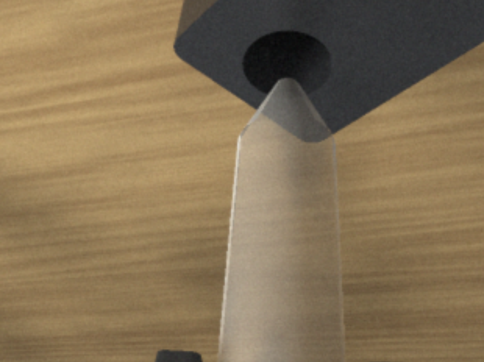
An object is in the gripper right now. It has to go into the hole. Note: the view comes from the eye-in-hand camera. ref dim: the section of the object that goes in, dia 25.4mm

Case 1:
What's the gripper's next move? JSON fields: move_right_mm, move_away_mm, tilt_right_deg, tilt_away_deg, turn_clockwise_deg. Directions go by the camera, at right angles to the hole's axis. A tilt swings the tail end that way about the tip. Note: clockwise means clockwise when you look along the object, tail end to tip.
{"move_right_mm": -0.3, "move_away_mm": 0.4, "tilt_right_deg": 0, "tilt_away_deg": 0, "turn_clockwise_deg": 0}
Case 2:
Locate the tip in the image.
(287, 85)
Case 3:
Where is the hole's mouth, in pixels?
(287, 66)
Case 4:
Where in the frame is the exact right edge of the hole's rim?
(332, 67)
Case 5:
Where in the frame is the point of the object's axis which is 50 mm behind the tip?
(284, 236)
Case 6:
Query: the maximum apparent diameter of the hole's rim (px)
90 px
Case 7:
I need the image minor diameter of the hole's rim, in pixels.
67 px
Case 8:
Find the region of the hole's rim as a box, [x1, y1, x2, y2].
[242, 30, 332, 97]
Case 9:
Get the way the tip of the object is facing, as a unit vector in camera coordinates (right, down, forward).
[0.07, -0.76, 0.64]
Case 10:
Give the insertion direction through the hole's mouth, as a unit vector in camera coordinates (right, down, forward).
[0.07, -0.76, 0.64]
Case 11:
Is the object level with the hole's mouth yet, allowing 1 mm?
no
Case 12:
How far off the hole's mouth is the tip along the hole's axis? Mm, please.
9 mm
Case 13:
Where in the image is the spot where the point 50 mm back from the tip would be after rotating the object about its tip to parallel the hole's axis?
(283, 236)
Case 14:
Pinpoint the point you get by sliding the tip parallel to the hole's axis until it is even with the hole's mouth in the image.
(288, 65)
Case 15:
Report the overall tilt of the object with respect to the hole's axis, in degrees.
0.2°
